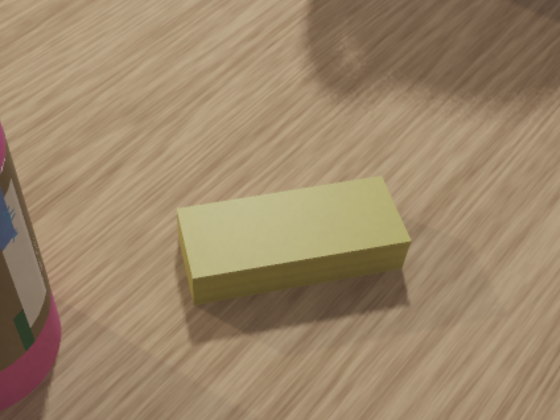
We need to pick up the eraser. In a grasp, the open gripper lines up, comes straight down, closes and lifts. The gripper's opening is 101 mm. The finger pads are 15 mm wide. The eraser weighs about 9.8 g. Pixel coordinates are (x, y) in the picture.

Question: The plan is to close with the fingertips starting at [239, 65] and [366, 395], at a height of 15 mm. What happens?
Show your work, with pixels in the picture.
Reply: Way in: clear.
Between the pads: nothing. They close 4 mm short of it.
Answer: The fingers miss it, and close on air.
